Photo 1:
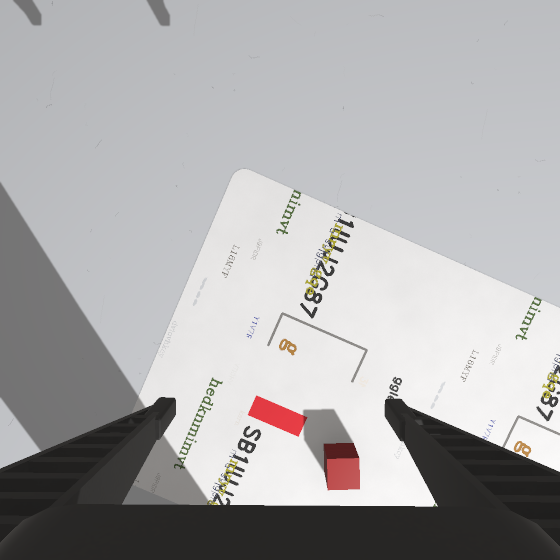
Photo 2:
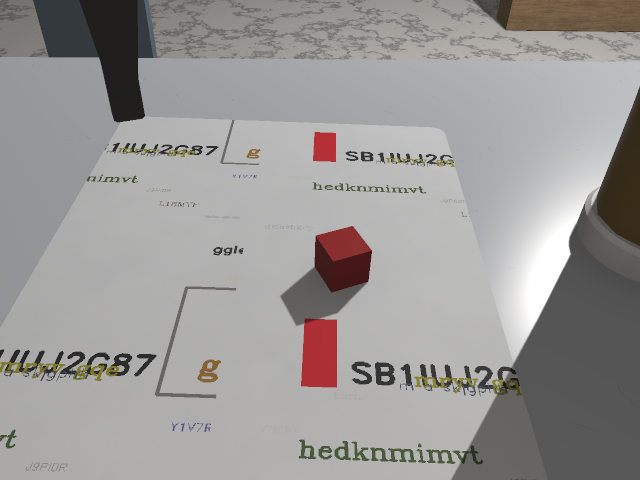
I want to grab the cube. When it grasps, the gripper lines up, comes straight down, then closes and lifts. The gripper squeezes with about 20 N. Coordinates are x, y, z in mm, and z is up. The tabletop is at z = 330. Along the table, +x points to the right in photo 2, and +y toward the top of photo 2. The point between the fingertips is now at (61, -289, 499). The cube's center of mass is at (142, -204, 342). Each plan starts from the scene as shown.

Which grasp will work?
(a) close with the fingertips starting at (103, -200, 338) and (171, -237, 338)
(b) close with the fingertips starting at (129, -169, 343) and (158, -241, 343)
(b)

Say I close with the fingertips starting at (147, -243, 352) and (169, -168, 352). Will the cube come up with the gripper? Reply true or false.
false

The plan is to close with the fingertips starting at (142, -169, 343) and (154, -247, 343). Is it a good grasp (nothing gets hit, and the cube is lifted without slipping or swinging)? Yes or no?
Yes
